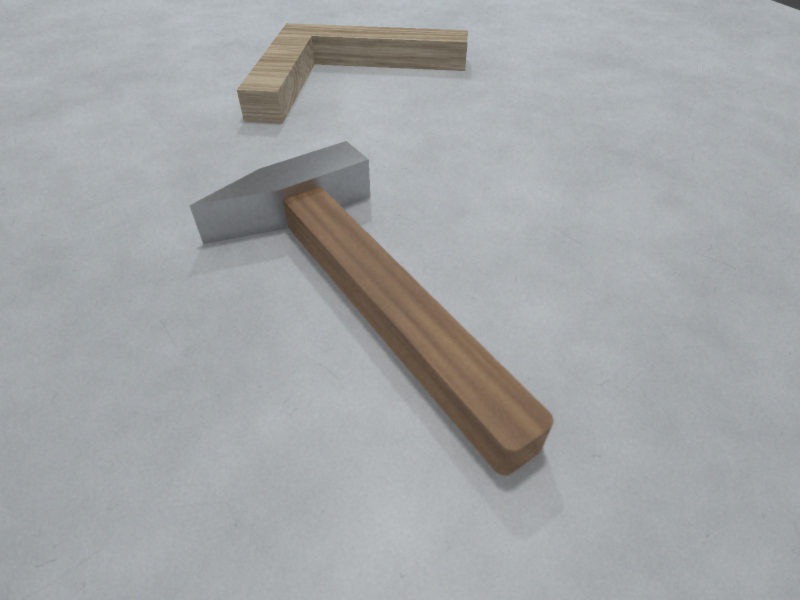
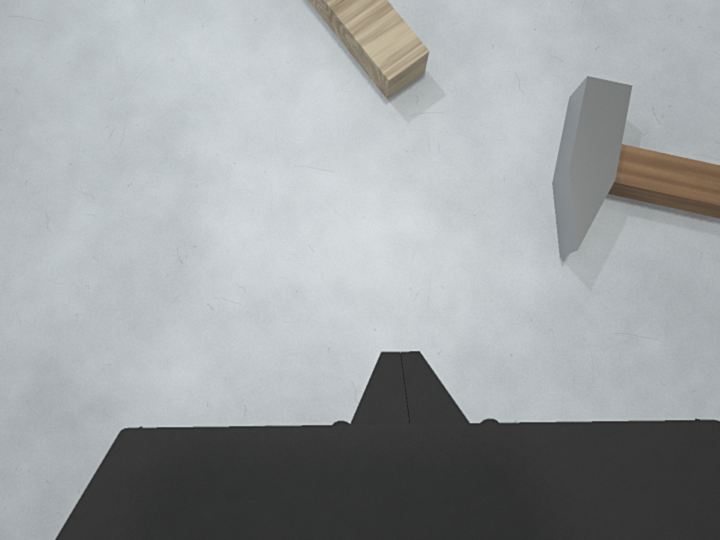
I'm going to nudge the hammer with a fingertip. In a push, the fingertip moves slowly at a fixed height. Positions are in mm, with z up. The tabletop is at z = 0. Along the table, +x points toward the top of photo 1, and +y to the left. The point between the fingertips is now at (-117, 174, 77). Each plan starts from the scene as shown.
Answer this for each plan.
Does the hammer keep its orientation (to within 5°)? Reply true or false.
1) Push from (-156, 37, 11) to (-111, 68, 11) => false
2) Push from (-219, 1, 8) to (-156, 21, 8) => false
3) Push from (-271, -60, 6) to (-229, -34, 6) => true
